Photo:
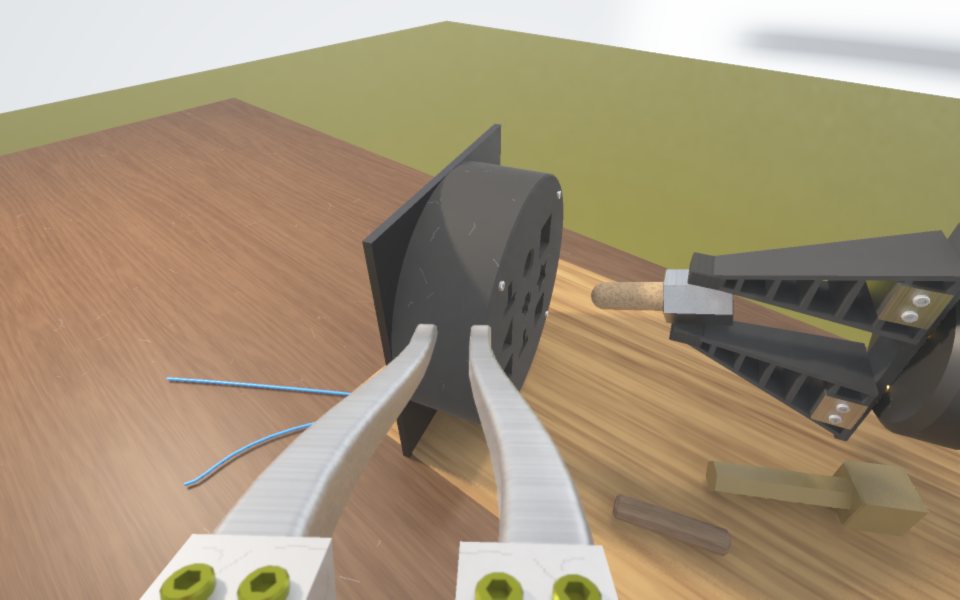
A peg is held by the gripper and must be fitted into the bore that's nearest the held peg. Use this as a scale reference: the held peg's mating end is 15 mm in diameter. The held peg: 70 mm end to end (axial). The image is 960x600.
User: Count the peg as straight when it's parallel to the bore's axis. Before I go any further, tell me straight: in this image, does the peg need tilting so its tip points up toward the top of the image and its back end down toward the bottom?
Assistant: Yes
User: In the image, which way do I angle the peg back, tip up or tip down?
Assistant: Tip up
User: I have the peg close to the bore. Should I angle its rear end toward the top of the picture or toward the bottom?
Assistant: Bottom
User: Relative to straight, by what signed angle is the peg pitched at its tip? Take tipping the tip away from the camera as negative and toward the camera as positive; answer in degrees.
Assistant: -10°
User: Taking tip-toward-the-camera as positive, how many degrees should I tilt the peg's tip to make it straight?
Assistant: 10 degrees
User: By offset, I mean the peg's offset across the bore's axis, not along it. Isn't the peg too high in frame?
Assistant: No
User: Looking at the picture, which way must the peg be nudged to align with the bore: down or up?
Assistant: Up
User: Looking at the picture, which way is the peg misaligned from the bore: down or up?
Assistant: Down
